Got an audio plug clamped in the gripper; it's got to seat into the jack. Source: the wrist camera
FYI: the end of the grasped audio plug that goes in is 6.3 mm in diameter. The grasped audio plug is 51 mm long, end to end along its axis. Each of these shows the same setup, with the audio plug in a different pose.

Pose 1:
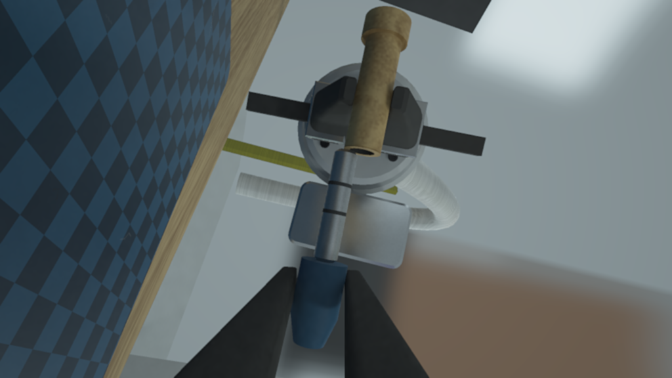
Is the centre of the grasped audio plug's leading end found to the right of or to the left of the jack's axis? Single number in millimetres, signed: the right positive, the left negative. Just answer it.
-4
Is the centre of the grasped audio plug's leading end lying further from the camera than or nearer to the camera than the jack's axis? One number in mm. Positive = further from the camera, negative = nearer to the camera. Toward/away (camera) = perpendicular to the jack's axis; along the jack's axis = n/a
2
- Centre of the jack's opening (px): (362, 151)

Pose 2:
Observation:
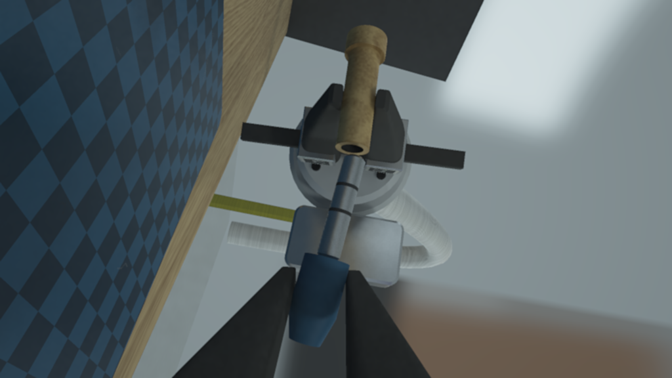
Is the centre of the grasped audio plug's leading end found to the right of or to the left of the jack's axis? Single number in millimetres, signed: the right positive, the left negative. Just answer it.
1
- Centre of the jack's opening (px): (352, 148)

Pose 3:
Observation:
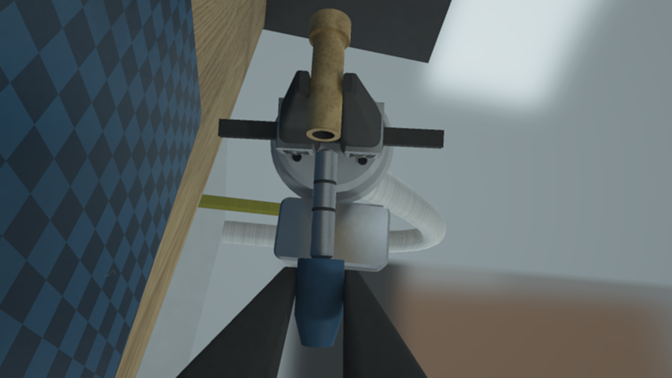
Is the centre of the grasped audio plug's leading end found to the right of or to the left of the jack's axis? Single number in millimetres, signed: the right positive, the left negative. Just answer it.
1
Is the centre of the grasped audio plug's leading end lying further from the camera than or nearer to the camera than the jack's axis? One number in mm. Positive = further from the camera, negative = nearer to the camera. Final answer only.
-1
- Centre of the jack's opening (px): (323, 135)

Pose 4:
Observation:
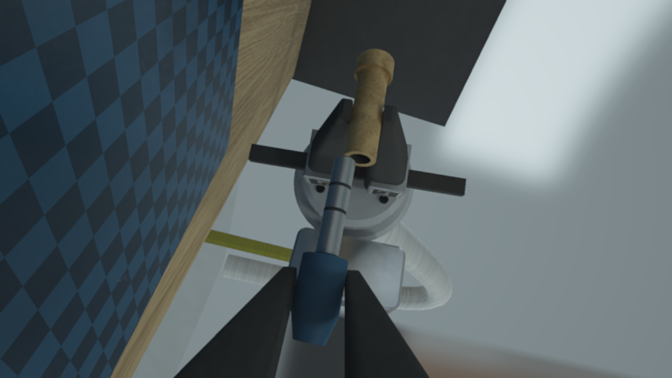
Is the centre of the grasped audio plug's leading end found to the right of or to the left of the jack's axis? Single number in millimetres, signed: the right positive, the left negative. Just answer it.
-4
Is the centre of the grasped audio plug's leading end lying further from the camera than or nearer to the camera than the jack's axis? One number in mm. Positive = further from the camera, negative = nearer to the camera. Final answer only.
-2
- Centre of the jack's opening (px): (359, 159)

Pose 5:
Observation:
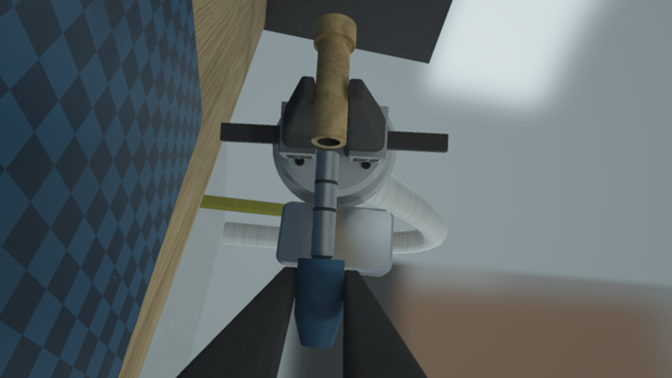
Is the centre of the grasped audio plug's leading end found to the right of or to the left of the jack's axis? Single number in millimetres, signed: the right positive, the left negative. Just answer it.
0
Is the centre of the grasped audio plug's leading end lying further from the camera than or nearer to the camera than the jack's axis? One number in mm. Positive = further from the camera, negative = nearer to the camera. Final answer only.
0
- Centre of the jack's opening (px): (328, 142)

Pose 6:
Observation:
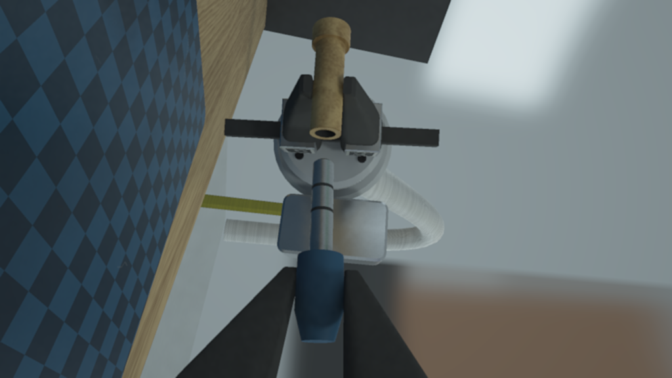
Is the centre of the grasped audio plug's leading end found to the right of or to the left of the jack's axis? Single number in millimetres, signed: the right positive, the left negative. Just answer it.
0
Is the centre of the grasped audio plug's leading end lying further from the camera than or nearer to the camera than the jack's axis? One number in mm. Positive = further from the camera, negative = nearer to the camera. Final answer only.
0
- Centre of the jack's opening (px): (325, 133)

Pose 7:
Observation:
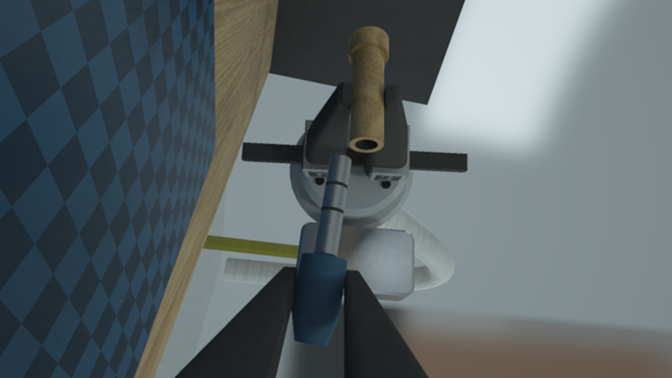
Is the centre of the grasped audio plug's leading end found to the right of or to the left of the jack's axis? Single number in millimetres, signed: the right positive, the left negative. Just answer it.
-7
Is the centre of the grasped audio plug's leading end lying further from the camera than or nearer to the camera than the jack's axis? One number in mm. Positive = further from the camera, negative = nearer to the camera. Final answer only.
3
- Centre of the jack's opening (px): (366, 144)

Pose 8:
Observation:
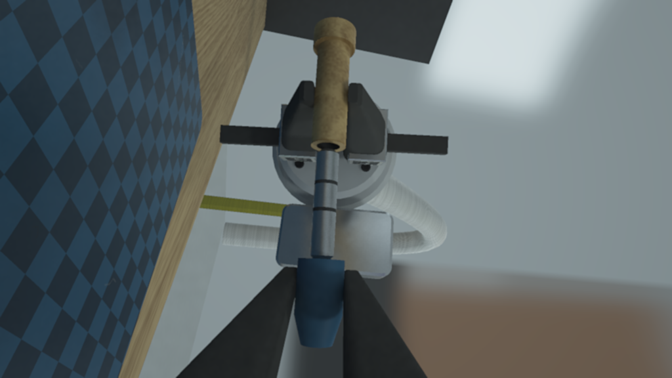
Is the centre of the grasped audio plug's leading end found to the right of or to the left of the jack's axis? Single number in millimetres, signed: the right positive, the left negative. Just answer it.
0
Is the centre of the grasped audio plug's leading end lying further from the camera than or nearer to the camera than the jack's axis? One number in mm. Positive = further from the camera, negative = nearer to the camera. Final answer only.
0
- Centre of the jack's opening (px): (328, 146)
